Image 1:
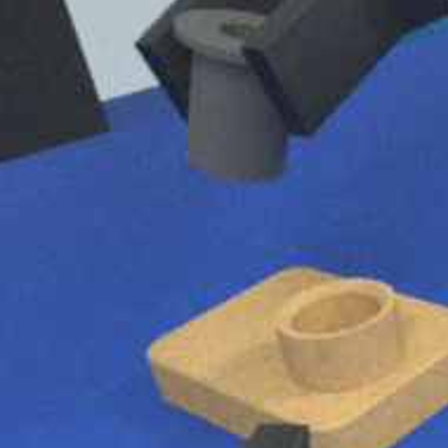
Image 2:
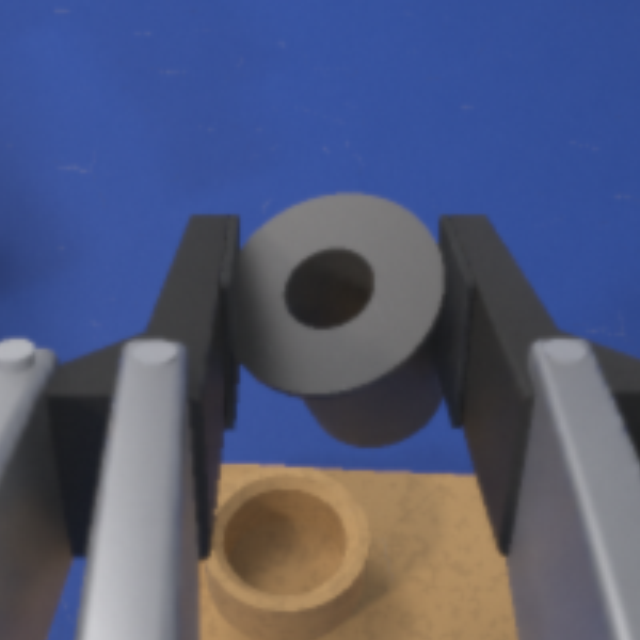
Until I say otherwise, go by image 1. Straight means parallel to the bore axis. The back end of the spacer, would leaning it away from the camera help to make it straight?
Yes
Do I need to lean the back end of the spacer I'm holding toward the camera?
No.
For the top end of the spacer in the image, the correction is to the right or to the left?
left
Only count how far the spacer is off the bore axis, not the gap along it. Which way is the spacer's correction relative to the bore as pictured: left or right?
Right
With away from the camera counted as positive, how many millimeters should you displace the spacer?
-7.8 mm
